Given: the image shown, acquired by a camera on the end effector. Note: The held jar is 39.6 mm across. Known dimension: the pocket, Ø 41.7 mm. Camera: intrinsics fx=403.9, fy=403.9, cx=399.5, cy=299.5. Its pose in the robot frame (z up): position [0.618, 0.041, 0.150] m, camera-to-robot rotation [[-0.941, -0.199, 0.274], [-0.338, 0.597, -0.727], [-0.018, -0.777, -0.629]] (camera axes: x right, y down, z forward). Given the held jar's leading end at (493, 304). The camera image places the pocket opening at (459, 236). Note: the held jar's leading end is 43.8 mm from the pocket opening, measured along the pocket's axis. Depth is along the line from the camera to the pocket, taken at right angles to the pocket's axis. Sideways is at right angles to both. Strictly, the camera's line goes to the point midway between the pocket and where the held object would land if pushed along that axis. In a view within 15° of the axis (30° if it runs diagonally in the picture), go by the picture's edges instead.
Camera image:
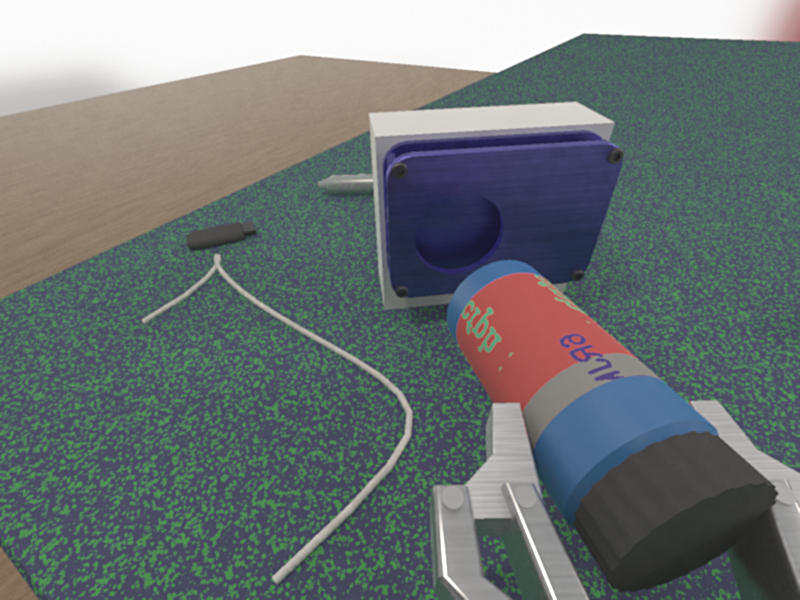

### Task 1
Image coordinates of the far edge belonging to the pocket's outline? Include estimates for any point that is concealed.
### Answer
(474, 268)

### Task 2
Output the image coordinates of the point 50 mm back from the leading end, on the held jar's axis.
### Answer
(571, 396)

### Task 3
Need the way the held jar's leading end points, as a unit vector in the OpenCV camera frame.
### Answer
[-0.26, -0.52, 0.82]

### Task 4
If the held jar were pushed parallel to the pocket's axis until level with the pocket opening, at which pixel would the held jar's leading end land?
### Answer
(464, 245)

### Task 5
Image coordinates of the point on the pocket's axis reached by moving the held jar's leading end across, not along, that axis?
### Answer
(487, 294)

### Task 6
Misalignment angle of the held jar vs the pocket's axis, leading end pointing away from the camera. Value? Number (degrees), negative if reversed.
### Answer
2

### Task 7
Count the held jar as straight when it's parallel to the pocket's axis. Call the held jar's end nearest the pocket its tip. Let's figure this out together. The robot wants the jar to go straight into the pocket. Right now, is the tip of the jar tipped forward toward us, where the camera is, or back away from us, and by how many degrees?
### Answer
Back away from us, 2 degrees.

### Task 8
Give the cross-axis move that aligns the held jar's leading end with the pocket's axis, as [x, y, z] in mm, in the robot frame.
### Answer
[2.6, 1.3, 5.1]

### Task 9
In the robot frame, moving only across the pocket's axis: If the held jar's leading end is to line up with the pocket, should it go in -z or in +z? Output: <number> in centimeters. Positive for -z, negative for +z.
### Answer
-0.51

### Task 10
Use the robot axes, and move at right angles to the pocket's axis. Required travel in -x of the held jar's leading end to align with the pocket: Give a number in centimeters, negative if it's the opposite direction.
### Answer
-0.26

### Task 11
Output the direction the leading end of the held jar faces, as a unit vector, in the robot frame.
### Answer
[0.57, -0.82, -0.10]

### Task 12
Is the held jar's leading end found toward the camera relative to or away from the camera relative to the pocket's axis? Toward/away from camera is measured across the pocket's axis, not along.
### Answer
away

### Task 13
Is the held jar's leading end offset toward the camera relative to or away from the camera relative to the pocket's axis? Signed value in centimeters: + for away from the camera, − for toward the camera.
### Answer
0.58

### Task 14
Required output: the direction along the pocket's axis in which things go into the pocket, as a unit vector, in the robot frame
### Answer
[0.45, -0.89, 0.00]
